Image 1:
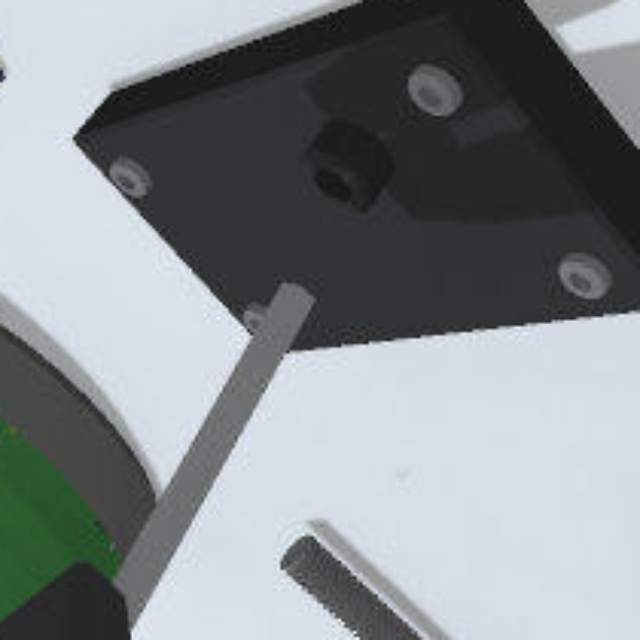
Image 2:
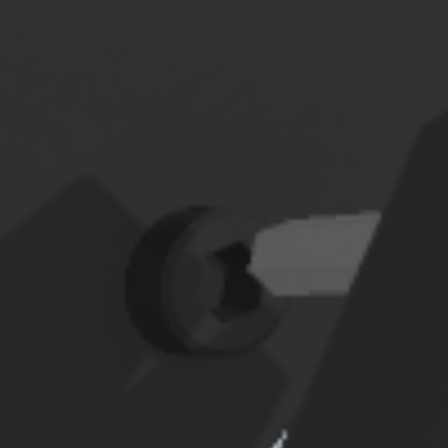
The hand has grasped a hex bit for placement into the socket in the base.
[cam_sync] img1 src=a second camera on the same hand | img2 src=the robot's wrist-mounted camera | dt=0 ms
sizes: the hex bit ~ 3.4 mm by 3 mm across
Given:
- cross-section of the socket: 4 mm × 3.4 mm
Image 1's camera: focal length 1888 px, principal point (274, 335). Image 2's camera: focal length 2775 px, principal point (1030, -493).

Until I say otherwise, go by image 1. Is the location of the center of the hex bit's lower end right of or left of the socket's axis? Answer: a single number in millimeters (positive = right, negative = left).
3.0

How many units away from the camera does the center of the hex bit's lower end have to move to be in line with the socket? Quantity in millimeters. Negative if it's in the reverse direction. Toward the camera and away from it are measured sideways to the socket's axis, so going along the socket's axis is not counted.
-0.5

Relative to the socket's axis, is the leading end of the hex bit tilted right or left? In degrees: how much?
left, 6.4 deg

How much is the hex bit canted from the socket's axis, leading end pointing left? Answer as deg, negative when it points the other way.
6.4

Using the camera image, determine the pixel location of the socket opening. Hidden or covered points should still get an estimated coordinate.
(332, 186)

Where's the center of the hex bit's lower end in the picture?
(298, 293)

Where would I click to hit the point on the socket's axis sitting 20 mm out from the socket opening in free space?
(199, 362)

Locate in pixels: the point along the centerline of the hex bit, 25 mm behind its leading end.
(153, 551)

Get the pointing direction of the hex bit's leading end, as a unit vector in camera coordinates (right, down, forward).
[0.44, -0.79, 0.42]

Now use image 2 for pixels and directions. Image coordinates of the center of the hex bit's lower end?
(280, 257)

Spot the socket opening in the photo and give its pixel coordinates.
(232, 282)

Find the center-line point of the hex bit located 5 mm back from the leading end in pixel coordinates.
(325, 255)

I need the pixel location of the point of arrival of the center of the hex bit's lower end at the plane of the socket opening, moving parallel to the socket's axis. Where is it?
(182, 254)

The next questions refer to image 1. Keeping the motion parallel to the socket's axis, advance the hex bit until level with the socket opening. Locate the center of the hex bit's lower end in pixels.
(359, 210)

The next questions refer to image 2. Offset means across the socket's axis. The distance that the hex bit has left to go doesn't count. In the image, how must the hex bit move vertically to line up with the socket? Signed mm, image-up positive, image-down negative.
-1.2 mm
